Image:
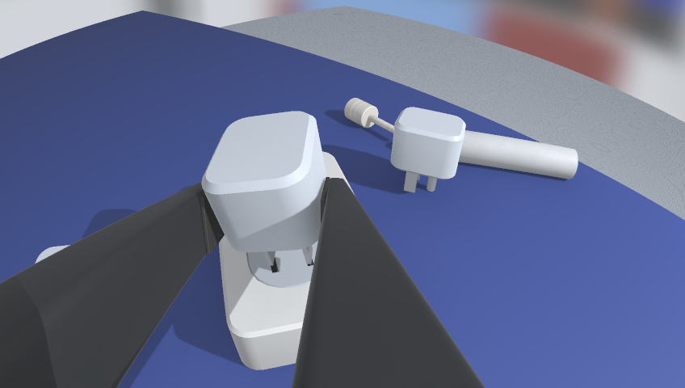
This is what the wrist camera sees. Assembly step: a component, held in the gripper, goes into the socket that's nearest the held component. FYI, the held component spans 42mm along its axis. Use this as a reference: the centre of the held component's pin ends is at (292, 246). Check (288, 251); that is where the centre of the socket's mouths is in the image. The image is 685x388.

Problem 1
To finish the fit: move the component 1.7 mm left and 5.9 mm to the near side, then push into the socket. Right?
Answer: No. That move goes the wrong way. Tilt the component's rear end 9.3° right and 2.6° to the far side, pivoting on its tip. Turn it 18.3° counterclockwise, as seen from its rear end. Move the component 1.7 mm left and 5.9 mm to the far side. Then guide it straight in.
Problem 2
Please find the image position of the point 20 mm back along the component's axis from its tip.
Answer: (278, 202)
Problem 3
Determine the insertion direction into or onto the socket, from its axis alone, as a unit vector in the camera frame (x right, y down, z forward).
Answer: [-0.03, 0.79, 0.61]
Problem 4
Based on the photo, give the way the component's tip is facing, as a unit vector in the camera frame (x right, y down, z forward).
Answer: [0.13, 0.74, 0.66]
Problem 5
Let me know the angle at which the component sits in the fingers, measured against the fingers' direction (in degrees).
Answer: 66.0
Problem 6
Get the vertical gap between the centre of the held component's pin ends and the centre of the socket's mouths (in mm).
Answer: 8.6
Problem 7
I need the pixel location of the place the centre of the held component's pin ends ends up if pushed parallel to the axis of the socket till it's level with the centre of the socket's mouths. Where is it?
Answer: (294, 263)
